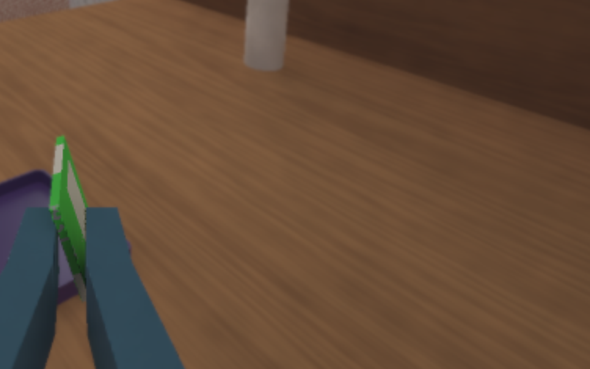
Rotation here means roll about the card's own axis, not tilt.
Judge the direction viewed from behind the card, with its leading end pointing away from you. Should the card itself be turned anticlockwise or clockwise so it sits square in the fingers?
Clockwise

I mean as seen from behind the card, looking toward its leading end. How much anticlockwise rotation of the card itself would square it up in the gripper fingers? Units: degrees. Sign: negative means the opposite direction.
-16

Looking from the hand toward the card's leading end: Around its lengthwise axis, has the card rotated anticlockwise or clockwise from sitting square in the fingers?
Anticlockwise
